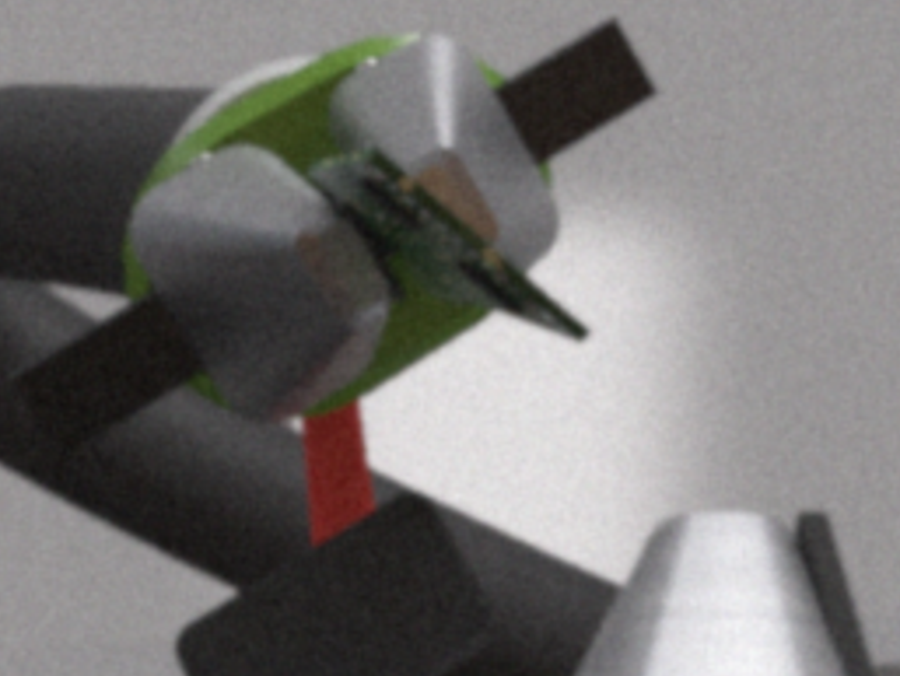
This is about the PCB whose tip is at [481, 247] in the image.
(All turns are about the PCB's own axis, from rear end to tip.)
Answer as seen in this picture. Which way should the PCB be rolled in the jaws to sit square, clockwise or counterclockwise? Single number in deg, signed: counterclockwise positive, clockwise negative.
-19.2
